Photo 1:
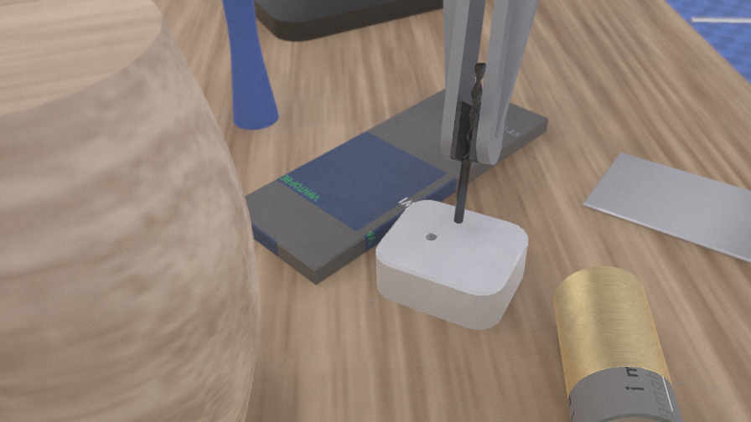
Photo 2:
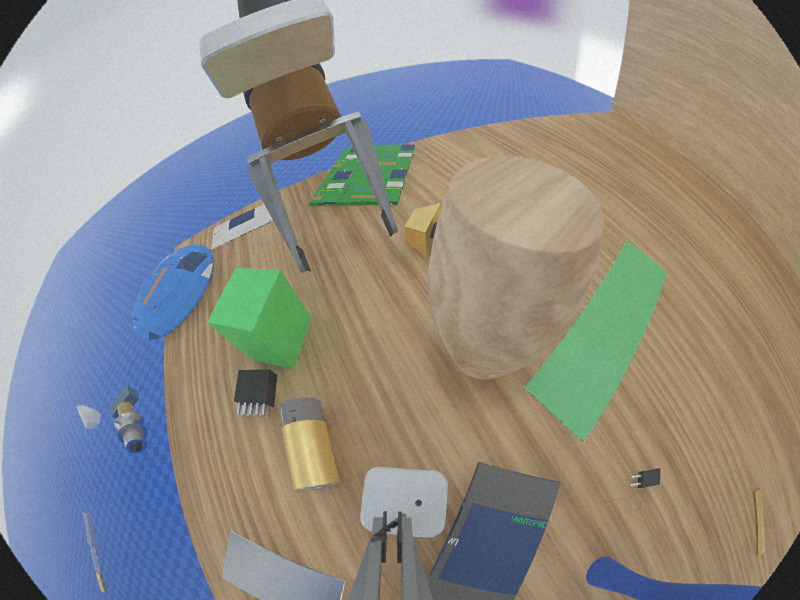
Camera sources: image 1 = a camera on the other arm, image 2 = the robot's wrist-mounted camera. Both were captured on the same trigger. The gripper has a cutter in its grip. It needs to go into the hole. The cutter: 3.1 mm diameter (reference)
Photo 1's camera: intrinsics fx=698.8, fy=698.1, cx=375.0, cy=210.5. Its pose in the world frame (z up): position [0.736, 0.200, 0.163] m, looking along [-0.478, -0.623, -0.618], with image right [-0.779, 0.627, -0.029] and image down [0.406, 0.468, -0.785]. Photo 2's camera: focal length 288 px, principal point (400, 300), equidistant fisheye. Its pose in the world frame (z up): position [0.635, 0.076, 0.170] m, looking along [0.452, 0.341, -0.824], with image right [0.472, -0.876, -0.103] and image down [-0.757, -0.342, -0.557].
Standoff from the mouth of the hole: 4 mm
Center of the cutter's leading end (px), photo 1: (458, 221)
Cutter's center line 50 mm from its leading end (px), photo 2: (379, 535)
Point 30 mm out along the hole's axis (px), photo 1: (433, 159)
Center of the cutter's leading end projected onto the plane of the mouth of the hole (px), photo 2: (404, 514)
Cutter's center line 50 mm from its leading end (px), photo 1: (477, 85)
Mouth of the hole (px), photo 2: (418, 503)
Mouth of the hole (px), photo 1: (431, 236)
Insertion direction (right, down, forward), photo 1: [0.03, 0.79, 0.62]
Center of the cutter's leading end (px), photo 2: (403, 515)
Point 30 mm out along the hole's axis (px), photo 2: (415, 511)
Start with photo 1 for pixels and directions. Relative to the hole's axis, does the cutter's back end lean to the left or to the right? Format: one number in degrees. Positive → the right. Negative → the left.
3.6
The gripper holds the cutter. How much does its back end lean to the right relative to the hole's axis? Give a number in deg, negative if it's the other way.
3.6
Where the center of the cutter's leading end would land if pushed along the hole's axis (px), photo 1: (457, 229)
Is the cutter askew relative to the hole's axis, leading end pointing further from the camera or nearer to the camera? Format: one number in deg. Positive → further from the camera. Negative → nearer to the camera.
1.4
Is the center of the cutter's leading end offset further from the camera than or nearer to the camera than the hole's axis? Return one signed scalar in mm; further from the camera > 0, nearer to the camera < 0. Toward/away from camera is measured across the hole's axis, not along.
4
